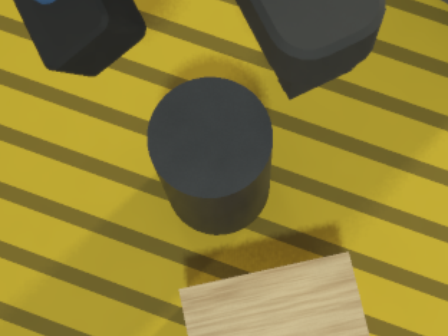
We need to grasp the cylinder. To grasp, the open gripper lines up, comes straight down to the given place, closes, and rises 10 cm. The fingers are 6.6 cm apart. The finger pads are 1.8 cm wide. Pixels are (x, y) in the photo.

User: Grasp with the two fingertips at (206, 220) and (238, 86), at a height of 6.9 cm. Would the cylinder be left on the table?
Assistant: No.
